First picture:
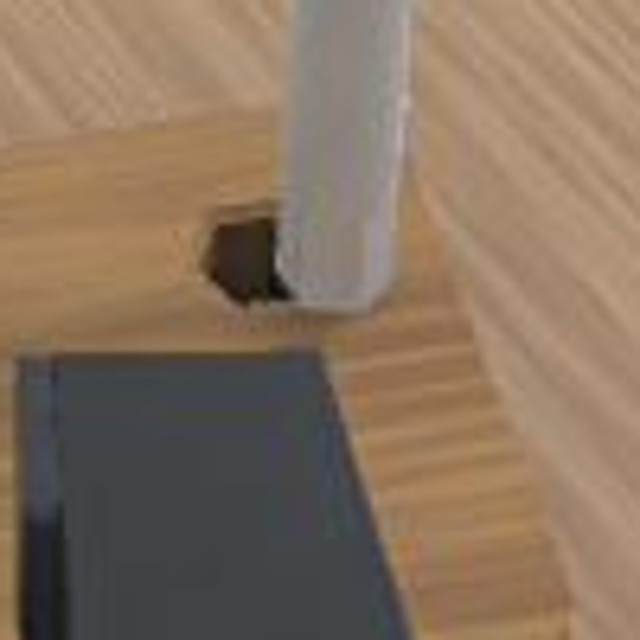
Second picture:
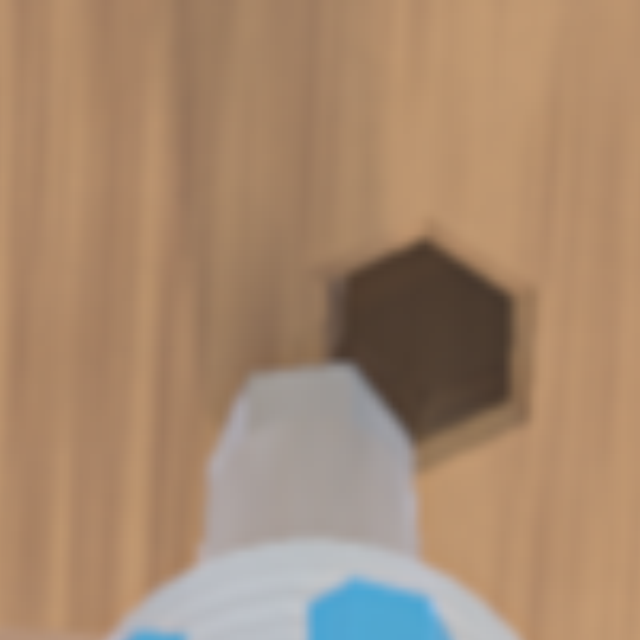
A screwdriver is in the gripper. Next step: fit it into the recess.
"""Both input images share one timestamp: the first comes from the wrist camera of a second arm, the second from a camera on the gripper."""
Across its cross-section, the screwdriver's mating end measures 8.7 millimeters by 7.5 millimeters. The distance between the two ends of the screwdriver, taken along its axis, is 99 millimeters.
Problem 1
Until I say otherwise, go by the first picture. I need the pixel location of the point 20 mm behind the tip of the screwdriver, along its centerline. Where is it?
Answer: (345, 81)

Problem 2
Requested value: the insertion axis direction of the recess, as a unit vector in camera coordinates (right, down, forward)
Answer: [0.00, 0.70, 0.71]

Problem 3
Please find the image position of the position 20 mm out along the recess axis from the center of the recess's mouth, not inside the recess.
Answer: (271, 74)

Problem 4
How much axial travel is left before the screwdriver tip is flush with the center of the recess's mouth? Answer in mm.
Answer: 0.8 mm

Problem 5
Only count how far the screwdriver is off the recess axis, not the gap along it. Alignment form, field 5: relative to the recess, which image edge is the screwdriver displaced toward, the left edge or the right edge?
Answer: Right edge

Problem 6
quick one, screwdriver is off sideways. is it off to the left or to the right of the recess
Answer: to the right

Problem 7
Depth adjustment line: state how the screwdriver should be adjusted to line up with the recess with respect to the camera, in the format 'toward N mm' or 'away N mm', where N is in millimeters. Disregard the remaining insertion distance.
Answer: away 2.6 mm

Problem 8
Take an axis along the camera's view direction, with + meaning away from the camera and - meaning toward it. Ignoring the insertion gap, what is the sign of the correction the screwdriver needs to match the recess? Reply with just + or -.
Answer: +

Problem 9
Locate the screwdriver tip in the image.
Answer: (333, 280)

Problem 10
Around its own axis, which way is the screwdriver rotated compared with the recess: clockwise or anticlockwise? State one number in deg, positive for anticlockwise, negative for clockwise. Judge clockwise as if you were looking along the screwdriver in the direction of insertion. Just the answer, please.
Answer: -20

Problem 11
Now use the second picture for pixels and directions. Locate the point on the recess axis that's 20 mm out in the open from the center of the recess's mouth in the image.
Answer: (375, 474)

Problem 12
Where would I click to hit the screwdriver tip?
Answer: (310, 450)

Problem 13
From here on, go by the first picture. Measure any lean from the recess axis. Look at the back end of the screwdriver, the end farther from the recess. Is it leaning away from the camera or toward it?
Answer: Away

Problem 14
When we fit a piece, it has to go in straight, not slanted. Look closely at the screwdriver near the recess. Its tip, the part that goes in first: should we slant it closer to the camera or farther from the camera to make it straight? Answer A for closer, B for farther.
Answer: B

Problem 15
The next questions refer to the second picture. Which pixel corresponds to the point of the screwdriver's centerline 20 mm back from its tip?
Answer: (311, 591)

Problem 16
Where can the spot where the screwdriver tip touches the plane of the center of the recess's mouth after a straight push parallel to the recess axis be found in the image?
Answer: (311, 445)

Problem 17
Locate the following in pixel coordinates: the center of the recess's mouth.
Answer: (416, 347)

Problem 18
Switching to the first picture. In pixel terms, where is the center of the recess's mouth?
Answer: (258, 252)

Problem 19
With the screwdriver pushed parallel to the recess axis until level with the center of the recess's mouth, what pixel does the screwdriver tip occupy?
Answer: (332, 286)

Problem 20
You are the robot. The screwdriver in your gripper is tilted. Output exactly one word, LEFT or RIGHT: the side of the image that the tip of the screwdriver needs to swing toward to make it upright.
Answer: LEFT
